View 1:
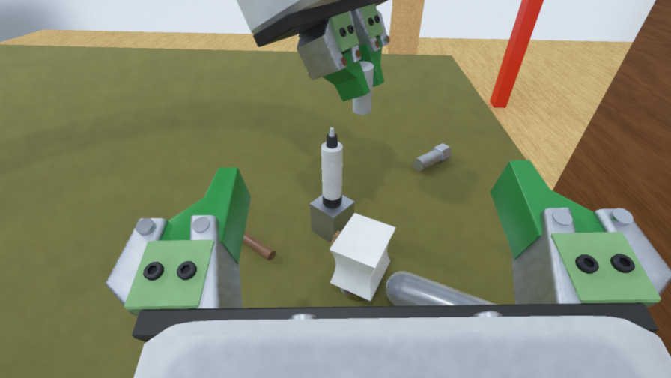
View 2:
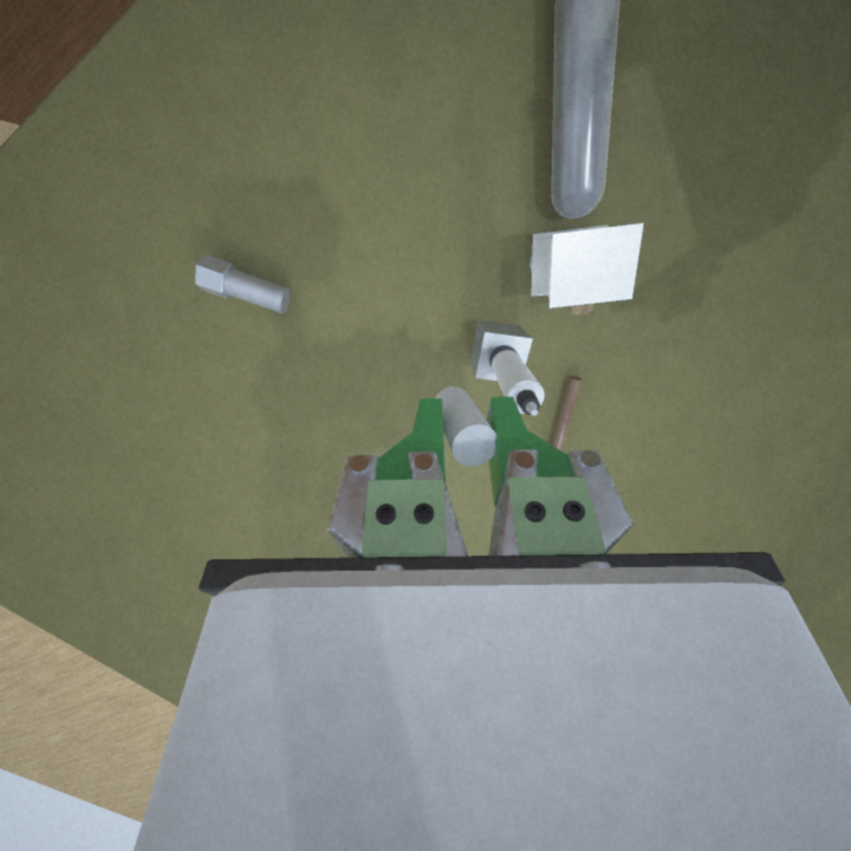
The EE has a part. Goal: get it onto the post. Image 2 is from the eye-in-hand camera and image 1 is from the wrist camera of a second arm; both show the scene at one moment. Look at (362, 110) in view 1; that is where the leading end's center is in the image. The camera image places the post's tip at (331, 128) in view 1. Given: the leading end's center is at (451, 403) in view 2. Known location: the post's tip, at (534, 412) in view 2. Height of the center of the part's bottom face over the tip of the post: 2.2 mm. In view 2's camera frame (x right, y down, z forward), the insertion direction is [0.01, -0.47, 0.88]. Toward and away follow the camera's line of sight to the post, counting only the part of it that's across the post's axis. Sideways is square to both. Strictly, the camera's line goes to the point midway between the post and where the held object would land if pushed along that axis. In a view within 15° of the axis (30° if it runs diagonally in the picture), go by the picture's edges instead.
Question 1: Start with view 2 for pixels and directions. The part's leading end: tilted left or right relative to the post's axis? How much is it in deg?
9 deg left
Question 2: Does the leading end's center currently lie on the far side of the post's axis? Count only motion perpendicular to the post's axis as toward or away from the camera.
No
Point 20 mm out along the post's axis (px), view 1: (331, 96)
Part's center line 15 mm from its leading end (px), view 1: (362, 89)
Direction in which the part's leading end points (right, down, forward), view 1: [0.04, 0.68, 0.73]
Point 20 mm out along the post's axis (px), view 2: (551, 442)
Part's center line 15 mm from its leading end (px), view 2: (462, 422)
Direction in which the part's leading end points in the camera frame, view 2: [-0.14, -0.42, 0.90]
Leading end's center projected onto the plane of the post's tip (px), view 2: (451, 400)
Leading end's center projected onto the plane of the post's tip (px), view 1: (361, 113)
